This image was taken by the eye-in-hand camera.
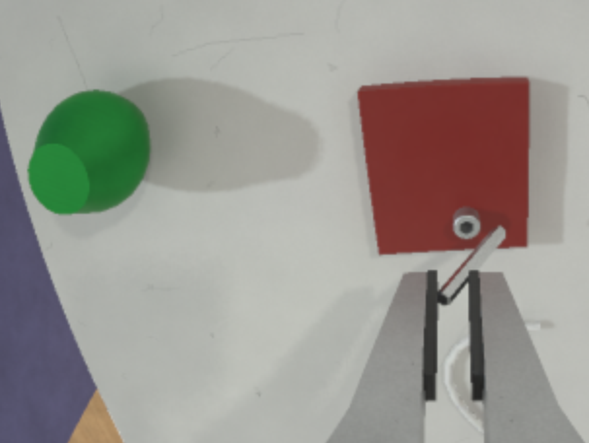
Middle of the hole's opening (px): (466, 227)
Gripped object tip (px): (500, 231)
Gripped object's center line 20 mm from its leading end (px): (467, 269)
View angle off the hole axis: 27.8°
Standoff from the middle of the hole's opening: 5 mm
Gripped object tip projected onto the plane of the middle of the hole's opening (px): (498, 222)
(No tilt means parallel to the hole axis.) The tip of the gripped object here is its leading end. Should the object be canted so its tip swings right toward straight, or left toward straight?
Left
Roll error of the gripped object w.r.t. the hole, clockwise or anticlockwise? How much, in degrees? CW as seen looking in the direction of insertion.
Unclear from this view: somewhere between 31.0° clockwise and 5.0° anticlockwise. I'd look again from closer, or from another side.
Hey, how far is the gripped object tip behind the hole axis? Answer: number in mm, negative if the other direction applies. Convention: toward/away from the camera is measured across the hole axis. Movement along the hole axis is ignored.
-1
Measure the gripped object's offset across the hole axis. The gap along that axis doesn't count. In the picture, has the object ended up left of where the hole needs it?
No
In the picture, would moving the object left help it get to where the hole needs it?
Yes
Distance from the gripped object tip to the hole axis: 9 mm
